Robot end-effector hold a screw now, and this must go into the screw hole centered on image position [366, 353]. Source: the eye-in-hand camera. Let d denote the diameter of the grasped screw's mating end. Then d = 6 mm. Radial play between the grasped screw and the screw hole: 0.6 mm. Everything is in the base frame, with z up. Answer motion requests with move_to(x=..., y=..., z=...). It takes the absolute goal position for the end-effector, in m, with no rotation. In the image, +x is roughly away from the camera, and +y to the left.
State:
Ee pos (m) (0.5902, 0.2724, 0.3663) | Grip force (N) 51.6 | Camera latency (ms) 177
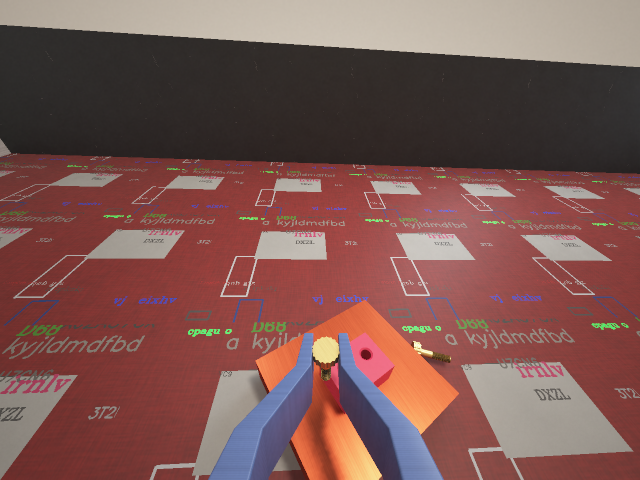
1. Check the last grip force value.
51.6 N
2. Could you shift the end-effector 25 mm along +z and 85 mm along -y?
move_to(x=0.5902, y=0.1874, z=0.3913)
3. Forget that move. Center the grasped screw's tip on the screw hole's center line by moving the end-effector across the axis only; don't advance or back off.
move_to(x=0.6118, y=0.2486, z=0.3663)
